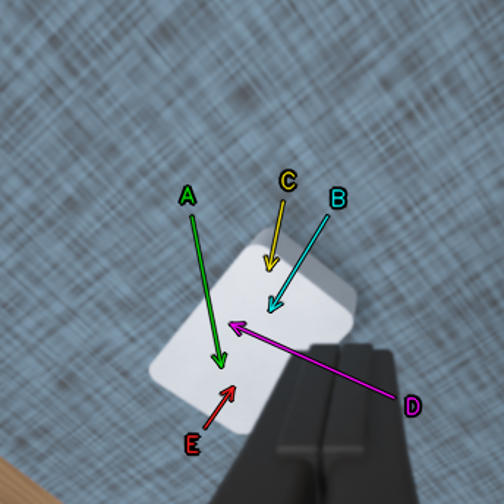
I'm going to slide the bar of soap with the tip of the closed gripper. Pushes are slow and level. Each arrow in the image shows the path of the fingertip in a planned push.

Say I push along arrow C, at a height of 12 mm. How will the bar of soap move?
It slides along with almost no turn.
